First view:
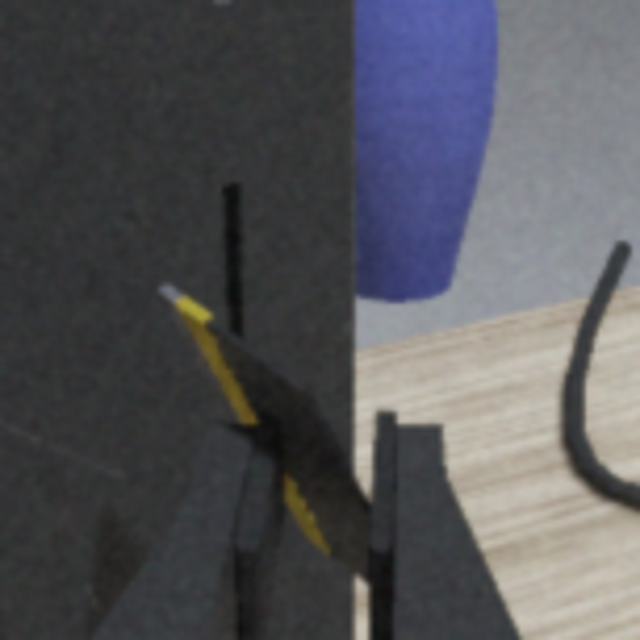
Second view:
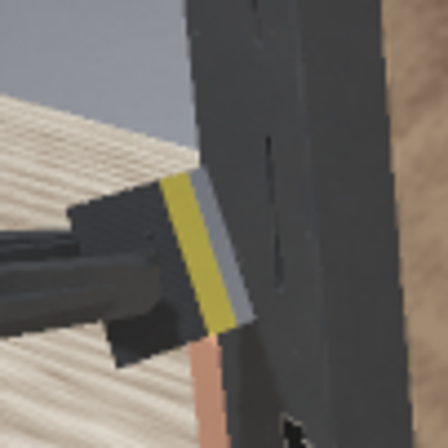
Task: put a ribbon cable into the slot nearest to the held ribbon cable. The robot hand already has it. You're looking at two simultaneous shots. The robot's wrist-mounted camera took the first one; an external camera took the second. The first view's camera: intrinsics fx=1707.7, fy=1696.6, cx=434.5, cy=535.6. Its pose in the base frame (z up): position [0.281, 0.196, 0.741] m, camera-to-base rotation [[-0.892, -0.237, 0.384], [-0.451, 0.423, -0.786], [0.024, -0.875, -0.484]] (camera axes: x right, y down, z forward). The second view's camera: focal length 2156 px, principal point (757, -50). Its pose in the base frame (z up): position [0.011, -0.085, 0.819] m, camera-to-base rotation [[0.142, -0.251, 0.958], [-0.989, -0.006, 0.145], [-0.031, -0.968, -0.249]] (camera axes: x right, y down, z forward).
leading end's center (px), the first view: (230, 408)
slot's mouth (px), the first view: (236, 332)
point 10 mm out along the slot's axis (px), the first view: (271, 369)
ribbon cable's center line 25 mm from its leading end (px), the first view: (354, 505)
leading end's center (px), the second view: (228, 243)
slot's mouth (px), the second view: (273, 213)
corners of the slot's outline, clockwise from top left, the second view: (263, 134), (268, 136), (282, 290), (278, 288)
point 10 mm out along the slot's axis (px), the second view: (225, 228)
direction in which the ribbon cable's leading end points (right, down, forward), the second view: [0.65, -0.18, 0.74]
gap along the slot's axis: 7.8 mm
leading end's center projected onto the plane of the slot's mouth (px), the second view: (265, 231)
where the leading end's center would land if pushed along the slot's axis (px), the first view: (205, 378)
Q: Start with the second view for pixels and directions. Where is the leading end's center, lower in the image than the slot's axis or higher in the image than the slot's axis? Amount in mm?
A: lower, 2.8 mm
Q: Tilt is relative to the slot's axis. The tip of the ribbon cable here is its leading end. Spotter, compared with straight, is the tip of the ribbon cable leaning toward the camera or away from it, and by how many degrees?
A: Away from the camera, 6°
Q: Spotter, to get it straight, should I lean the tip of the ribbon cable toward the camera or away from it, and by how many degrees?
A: Toward the camera, 6°
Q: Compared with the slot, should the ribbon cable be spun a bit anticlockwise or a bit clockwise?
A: clockwise
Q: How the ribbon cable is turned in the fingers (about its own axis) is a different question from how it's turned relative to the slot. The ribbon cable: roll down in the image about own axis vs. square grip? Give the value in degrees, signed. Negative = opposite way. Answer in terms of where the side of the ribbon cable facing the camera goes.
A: -25
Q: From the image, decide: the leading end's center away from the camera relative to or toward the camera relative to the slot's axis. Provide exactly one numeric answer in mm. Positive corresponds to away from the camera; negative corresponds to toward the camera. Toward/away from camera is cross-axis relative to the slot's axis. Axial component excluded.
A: 5.0
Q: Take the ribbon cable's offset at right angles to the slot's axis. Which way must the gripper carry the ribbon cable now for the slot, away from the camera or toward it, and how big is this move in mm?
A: Toward the camera, 5.0 mm.
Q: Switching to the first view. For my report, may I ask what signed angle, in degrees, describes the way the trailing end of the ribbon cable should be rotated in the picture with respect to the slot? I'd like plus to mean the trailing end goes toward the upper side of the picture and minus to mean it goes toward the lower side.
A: -2°
